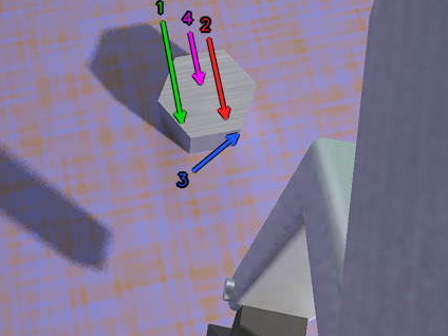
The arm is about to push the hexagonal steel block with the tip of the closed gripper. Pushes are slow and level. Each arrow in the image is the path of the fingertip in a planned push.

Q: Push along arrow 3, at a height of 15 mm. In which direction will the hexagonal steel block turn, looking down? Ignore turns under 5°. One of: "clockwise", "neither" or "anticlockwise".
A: anticlockwise
